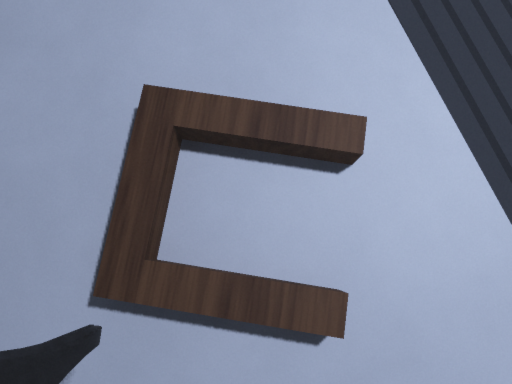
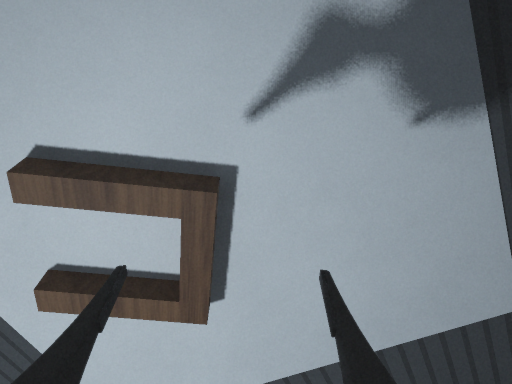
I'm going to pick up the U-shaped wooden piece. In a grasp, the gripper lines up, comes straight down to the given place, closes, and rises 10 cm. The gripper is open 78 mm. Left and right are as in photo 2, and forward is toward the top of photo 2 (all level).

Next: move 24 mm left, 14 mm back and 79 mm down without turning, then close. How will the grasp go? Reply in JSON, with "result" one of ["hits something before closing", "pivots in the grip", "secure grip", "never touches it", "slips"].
{"result": "hits something before closing"}

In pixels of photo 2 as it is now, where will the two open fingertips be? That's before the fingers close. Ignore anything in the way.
[130, 200] and [258, 203]

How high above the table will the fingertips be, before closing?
7 mm

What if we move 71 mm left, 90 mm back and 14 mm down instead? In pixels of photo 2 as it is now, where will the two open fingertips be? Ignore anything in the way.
[34, 378] and [175, 381]

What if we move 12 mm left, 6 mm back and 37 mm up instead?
[60, 359] and [298, 364]

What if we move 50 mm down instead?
[155, 205] and [305, 209]
